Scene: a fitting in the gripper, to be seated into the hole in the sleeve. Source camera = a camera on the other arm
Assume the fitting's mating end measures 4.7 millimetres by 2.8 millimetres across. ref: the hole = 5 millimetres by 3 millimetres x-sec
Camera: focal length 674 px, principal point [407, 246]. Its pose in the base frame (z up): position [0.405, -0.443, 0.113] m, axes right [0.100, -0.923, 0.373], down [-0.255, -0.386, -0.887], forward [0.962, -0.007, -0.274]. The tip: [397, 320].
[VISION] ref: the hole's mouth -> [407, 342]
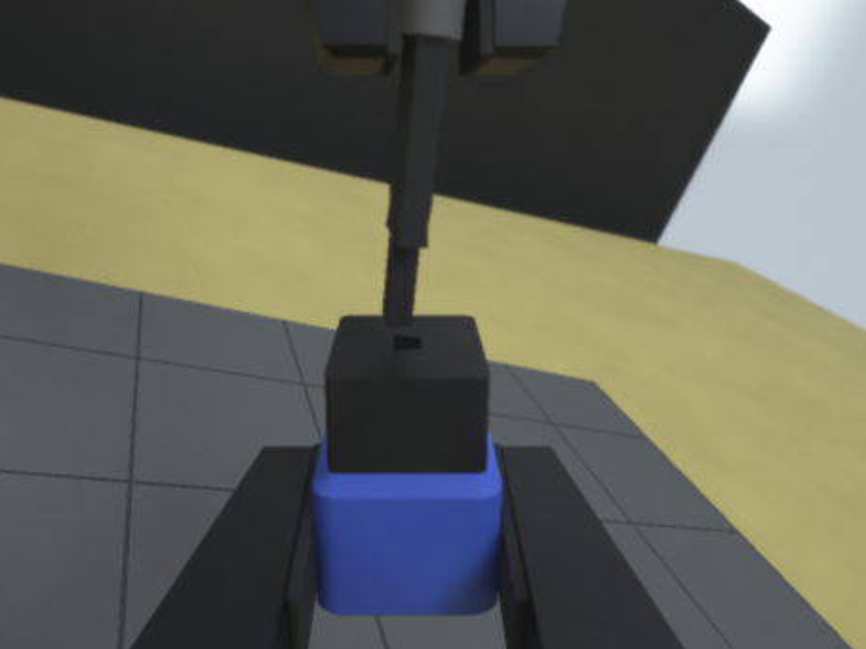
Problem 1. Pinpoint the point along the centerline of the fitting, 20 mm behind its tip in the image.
[415, 132]
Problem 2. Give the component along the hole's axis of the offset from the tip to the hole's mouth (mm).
3.1
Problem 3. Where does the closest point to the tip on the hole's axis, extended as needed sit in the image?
[407, 316]
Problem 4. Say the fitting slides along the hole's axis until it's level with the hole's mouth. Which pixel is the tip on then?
[397, 347]
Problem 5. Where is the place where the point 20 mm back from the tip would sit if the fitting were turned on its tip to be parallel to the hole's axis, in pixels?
[396, 131]
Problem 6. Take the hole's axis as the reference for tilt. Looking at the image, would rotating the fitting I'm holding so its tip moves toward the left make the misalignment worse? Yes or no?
Yes
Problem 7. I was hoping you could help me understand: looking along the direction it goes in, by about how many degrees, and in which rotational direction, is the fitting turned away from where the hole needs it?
8° counterclockwise
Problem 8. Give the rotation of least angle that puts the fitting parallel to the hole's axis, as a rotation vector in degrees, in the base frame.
[-6, -1, 0]
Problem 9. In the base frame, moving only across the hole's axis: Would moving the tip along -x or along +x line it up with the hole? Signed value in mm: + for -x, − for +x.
-1.6
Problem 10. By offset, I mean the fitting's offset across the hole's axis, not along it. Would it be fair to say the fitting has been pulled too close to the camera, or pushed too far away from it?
pulled
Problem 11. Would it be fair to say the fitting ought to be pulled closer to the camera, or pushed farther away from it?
pushed
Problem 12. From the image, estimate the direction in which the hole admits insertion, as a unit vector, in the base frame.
[-0.02, -0.38, -0.93]
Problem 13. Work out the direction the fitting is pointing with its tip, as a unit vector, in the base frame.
[-0.04, -0.29, -0.96]
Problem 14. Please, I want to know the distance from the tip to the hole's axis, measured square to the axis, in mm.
1.9
